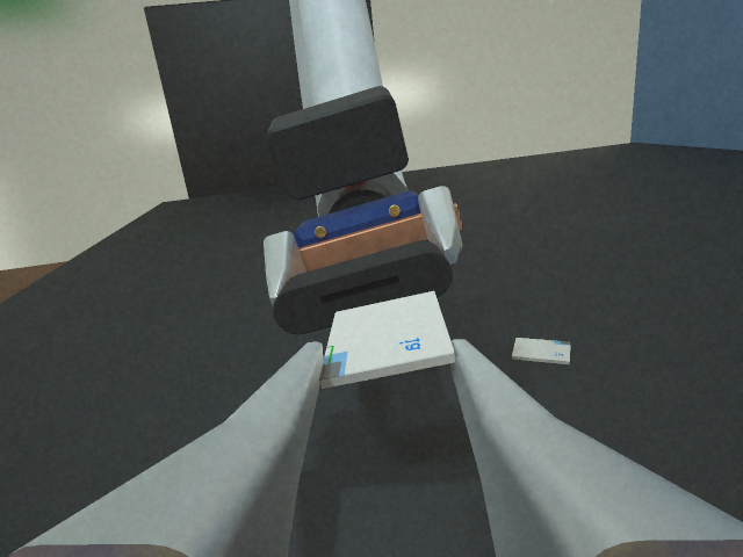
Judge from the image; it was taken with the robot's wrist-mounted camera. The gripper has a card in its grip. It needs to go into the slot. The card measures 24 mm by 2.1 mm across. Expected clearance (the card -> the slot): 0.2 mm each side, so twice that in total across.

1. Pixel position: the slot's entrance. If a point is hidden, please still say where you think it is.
(359, 289)
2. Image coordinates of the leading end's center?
(385, 305)
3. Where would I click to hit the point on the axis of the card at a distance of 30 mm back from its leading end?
(386, 365)
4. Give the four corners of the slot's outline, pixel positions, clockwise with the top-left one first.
(319, 297), (397, 275), (400, 282), (321, 304)
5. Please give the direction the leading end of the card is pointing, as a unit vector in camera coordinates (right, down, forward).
[0.02, -0.30, 0.95]
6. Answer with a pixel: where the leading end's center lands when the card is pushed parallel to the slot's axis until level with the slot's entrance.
(382, 274)
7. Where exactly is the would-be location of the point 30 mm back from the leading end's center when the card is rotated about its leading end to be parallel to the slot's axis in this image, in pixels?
(391, 361)
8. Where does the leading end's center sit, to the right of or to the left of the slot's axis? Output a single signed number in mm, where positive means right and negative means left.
7
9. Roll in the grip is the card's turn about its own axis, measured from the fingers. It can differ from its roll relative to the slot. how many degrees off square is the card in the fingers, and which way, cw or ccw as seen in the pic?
12° ccw
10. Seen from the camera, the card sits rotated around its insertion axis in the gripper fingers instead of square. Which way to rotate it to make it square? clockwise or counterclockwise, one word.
clockwise
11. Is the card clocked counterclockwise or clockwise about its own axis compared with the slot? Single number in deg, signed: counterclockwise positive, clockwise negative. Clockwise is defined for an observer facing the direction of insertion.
-3
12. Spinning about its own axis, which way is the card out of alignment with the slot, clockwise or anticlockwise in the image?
It's out clockwise.
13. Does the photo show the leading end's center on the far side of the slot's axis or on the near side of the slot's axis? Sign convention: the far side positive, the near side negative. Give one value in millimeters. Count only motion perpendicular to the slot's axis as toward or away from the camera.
-5
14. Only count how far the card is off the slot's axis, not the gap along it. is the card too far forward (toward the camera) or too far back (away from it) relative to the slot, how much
too far forward, 5 mm
